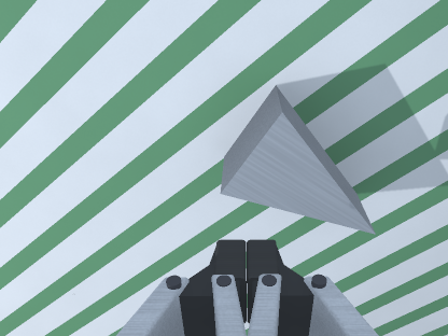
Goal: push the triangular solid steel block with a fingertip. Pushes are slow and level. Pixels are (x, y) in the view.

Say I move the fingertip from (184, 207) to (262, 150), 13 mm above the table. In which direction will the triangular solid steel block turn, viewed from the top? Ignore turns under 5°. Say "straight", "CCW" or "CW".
CW
